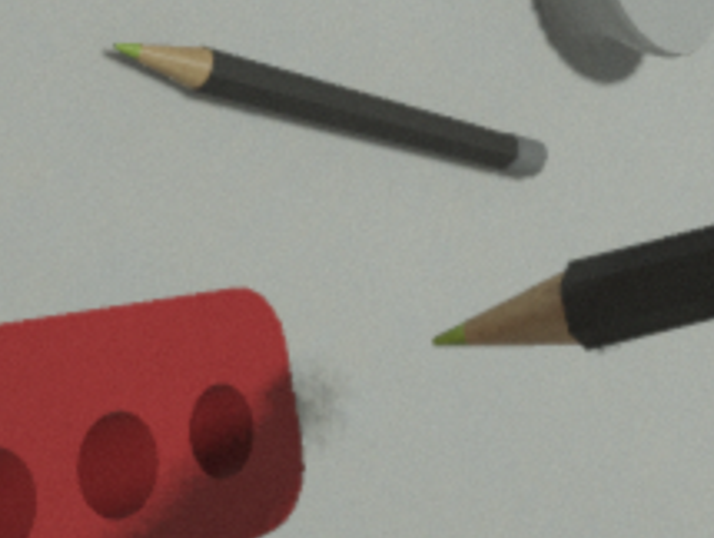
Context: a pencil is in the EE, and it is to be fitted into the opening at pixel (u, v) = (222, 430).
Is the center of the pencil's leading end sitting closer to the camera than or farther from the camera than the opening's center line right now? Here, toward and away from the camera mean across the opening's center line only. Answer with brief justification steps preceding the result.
Leading end at (434, 341), opening at (222, 430)
Gap along the axis ≈ 31.3 mm
Pushed straight in, it lands at (163, 404)
Its miss has a component of 56.3 px closer to the camera
Scale that way ≈ 6.5 px/mm
Offset = 56.3 / 6.5 = 8.7 mm
=> Closer
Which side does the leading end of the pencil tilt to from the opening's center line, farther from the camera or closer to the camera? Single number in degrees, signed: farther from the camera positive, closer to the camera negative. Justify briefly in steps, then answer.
If it were straight, the pencil would be seen about 62° from end-on
It's seen about 64° from end-on
Its back end leans 64 - 62 = 2° farther from the camera, so its leading end points closer to the camera
=> -2
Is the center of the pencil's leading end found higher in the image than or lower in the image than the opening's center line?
Higher
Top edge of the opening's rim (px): (217, 383)
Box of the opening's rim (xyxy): [189, 383, 253, 479]
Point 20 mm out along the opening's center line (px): (385, 393)
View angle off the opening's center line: 54°
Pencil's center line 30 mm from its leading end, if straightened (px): (703, 280)
